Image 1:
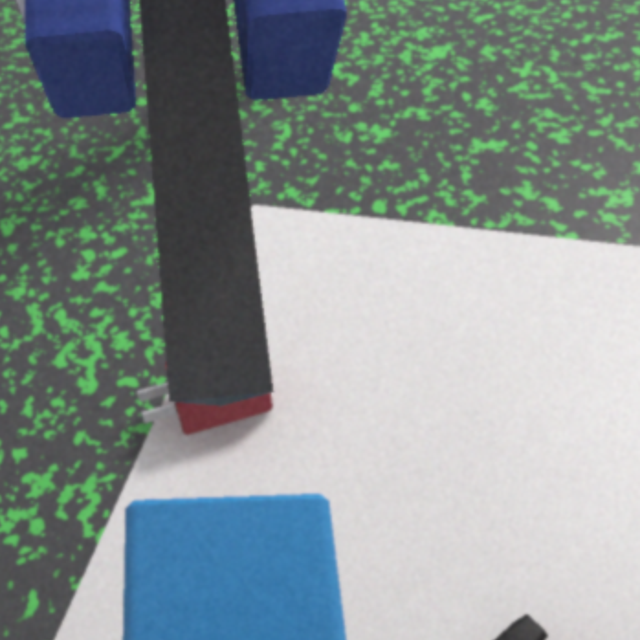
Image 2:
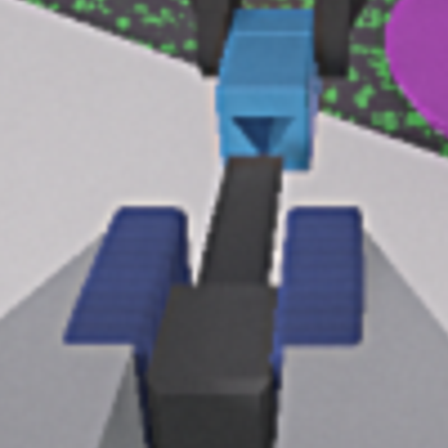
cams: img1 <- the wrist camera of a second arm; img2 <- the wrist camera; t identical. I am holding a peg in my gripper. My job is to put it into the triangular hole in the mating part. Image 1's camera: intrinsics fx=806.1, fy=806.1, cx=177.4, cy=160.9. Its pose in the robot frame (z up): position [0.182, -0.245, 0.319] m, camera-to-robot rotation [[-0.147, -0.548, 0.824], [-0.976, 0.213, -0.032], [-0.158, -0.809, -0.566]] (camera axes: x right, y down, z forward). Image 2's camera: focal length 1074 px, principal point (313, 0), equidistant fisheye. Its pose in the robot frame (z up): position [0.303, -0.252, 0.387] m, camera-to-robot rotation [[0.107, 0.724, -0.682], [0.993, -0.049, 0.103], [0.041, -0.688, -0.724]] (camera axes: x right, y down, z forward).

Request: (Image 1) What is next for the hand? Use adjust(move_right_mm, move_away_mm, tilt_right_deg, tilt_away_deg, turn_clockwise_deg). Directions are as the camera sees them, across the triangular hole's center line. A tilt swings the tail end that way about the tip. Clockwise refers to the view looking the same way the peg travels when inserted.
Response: adjust(0.0, 0.0, 3, 14, 0)
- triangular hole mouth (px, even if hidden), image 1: (227, 521)
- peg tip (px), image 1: (221, 400)
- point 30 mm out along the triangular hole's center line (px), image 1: (209, 172)
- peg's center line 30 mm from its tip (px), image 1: (187, 57)
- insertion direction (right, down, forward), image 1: [0.02, 0.80, -0.60]
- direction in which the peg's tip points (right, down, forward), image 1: [0.08, 0.92, -0.38]
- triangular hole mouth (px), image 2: (263, 132)
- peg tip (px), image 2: (257, 169)
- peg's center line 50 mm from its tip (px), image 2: (220, 380)
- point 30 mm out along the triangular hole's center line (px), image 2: (238, 278)
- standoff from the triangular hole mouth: 8.6 mm
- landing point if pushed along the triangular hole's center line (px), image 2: (263, 132)
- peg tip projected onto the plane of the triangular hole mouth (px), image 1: (227, 521)
